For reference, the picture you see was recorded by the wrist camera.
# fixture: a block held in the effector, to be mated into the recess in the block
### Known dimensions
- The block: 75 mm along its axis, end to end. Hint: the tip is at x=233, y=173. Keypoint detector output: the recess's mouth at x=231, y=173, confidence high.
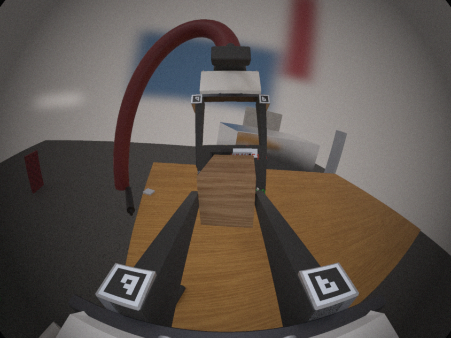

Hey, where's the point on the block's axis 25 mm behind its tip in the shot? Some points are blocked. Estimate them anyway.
x=231, y=181
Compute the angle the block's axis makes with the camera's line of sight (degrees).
20
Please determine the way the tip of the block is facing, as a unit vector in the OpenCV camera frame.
[0.13, -0.31, 0.94]
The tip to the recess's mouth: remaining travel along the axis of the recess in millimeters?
Can't tell exactly when looking along the axis: about 0 to 22 mm. A look from the side would settle it.
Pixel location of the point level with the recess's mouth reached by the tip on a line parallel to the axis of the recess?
x=233, y=172
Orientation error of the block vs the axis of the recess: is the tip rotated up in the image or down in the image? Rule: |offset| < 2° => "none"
Up
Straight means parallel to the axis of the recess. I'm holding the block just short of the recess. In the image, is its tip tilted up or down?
Up
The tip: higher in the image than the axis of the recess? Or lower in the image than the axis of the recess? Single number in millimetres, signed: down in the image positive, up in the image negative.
-0.7
